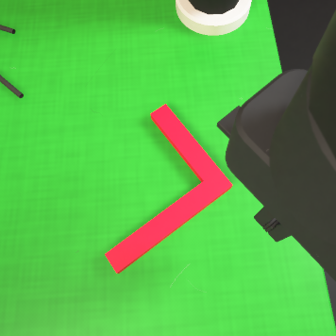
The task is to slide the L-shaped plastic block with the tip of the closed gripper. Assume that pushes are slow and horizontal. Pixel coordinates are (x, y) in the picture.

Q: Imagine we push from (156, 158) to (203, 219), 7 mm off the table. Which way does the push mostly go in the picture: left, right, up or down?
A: down

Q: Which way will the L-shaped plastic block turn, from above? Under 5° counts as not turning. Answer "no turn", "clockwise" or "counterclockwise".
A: no turn
